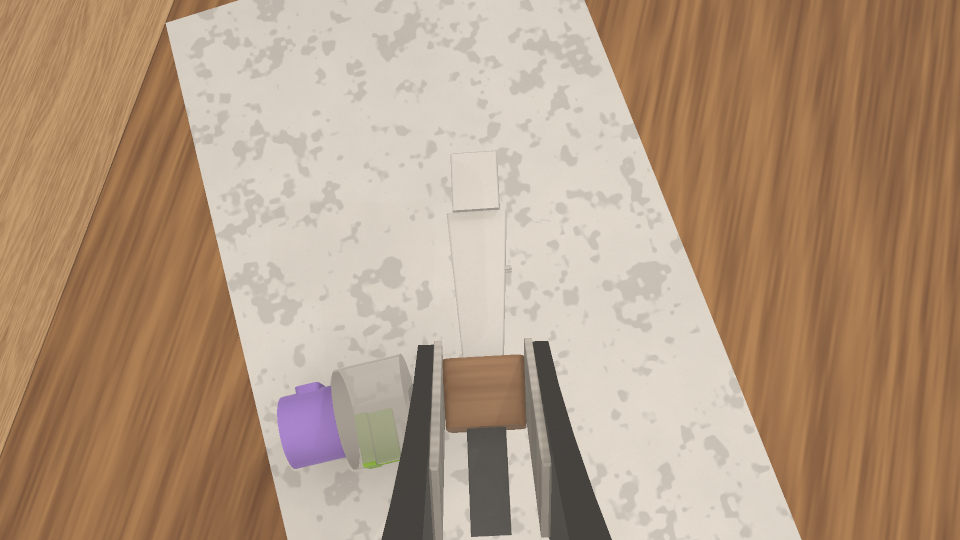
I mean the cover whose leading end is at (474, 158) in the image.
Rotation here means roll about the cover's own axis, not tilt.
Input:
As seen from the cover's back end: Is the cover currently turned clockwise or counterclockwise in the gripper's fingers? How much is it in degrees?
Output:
counterclockwise, 4.0°
